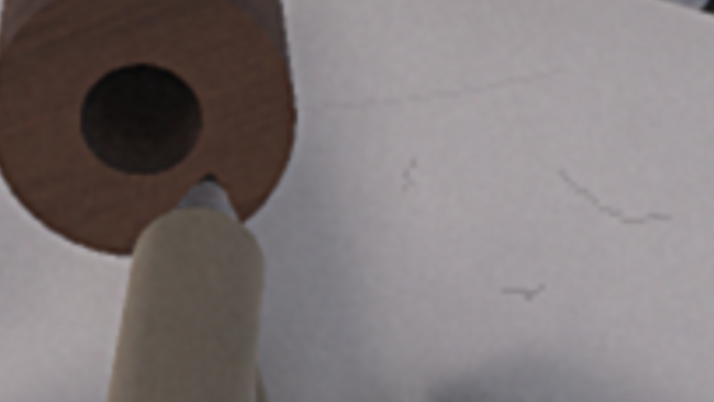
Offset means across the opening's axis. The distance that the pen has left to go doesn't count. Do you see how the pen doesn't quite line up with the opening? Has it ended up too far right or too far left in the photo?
It's ended up too far right.

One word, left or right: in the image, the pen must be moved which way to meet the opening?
left

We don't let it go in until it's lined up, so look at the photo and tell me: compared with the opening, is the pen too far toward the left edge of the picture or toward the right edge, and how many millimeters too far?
Toward the right edge, 4.4 mm

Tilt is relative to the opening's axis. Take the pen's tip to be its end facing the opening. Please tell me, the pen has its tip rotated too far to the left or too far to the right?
Too far to the right.
